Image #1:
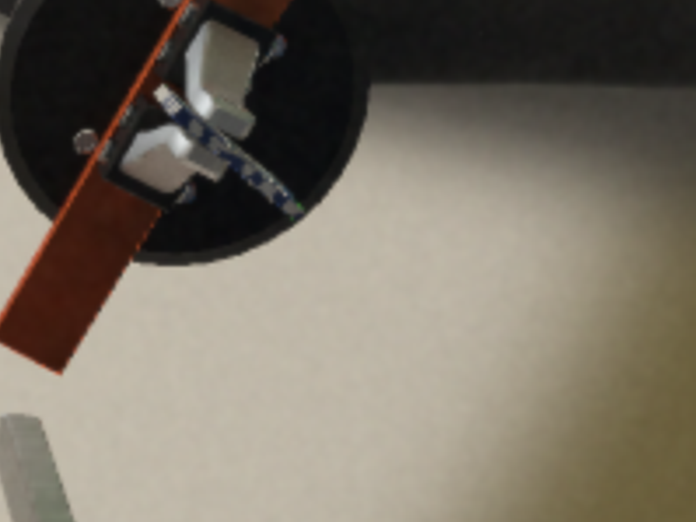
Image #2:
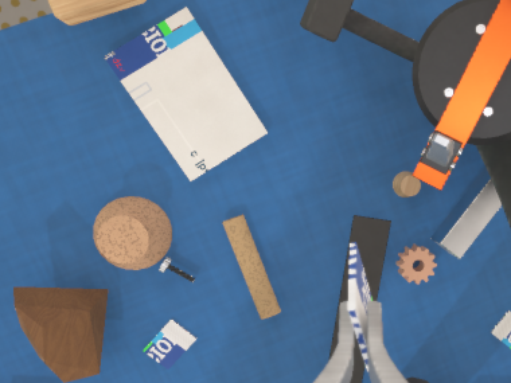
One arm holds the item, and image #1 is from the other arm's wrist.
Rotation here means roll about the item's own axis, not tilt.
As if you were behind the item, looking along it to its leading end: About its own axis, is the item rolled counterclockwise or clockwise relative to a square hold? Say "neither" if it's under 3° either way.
counterclockwise
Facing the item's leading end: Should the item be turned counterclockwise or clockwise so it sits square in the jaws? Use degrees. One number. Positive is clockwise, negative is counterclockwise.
-13
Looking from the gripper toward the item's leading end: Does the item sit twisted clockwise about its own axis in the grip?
no
